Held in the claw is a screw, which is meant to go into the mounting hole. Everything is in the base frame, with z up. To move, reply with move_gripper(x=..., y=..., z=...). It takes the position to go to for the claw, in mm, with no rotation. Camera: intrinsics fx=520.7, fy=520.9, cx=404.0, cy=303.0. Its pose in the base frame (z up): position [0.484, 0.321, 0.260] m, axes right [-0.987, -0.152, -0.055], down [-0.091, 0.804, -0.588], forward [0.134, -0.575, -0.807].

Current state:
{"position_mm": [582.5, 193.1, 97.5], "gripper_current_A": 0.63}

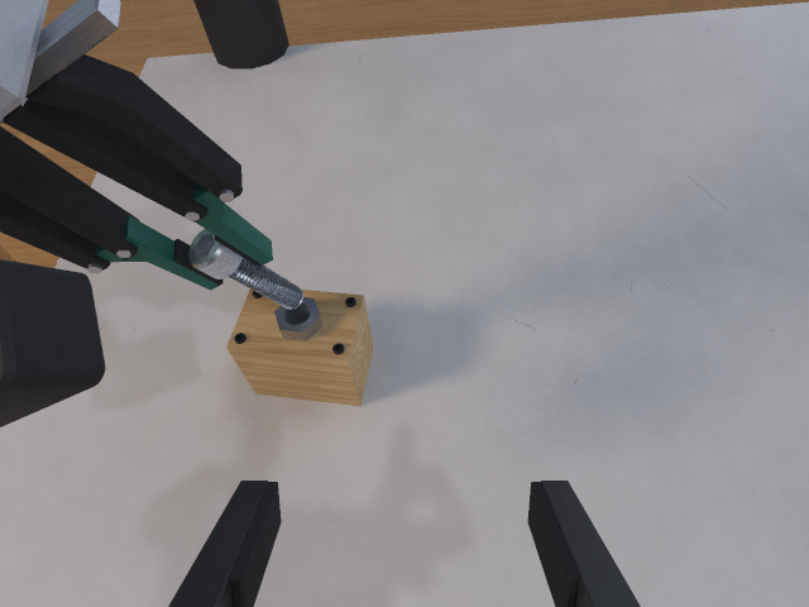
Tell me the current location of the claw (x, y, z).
[582.5, 193.1, 97.5]
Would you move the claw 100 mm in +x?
move_gripper(x=682.5, y=193.1, z=97.5)
